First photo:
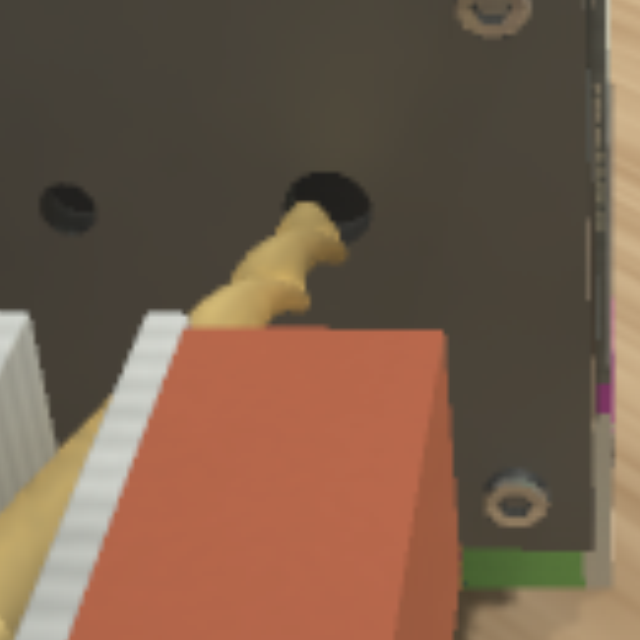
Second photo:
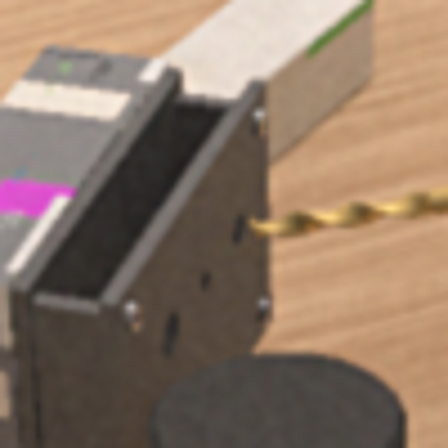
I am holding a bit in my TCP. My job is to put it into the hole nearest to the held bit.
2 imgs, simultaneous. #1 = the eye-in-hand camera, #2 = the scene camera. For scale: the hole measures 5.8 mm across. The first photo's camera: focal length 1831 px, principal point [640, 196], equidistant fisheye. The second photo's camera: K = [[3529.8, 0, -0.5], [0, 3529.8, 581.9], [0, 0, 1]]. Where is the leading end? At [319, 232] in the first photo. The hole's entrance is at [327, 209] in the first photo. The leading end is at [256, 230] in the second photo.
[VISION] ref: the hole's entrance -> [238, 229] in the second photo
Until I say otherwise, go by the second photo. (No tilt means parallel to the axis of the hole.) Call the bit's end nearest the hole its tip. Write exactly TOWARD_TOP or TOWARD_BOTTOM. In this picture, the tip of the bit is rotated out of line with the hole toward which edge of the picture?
TOWARD_BOTTOM
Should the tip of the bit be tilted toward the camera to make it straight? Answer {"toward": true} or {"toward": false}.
{"toward": true}
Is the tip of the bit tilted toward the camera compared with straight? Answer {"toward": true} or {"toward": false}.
{"toward": false}
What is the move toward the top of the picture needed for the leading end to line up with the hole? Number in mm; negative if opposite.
-0.3
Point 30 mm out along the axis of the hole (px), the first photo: [246, 516]
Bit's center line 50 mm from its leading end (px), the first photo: [64, 534]
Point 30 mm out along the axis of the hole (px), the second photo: [404, 253]
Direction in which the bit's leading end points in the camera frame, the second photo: [-0.84, 0.09, 0.53]
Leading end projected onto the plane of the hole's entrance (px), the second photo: [238, 227]
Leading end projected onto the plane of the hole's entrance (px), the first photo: [327, 205]
